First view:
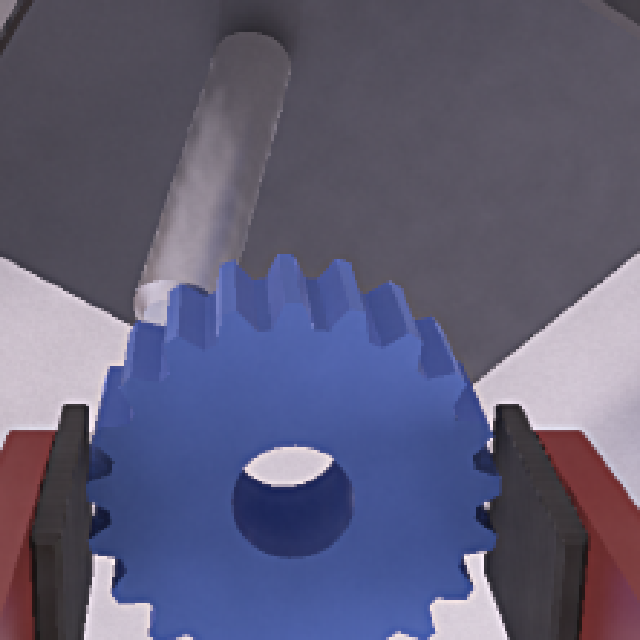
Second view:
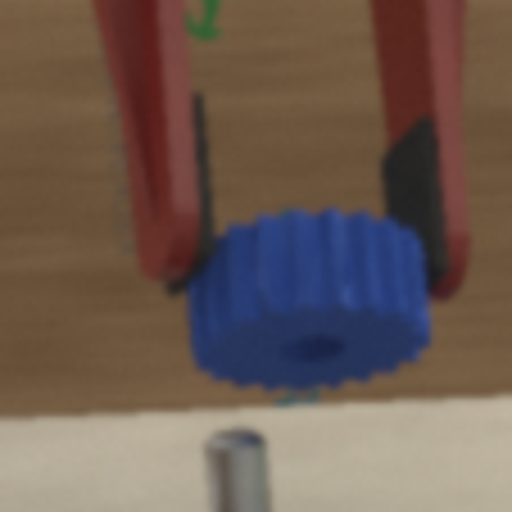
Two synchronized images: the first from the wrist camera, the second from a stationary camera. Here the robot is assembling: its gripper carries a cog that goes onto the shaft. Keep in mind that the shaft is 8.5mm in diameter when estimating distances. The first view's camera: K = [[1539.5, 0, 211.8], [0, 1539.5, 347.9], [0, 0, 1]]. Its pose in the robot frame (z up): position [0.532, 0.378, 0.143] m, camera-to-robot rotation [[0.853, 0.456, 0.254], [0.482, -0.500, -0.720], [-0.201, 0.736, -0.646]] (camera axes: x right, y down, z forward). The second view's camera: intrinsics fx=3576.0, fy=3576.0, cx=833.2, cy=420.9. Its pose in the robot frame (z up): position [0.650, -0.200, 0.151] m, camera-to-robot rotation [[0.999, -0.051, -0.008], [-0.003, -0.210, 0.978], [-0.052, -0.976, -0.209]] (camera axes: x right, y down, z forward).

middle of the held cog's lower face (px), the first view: (284, 435)
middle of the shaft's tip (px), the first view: (175, 322)
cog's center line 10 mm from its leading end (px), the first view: (290, 482)
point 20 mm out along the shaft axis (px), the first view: (123, 497)
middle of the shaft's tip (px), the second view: (234, 433)
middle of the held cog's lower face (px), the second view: (312, 349)
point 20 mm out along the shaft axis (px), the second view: (221, 289)
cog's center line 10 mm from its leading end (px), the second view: (306, 282)
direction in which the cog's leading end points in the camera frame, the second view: [0.14, 0.93, -0.33]
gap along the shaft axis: 0.0102 m
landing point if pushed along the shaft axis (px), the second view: (318, 421)
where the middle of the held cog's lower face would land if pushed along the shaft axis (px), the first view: (304, 348)
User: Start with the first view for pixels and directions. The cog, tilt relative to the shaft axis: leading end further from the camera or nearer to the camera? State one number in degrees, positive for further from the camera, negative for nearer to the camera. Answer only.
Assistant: +31
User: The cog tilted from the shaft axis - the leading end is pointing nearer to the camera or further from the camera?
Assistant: further
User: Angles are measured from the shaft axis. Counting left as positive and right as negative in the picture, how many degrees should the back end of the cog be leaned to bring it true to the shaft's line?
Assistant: 5°
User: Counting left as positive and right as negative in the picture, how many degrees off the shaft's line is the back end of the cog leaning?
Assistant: -5°
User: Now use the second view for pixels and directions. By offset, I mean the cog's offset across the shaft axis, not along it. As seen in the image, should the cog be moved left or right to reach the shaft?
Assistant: Left
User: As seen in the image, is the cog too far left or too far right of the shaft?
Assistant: Too far right
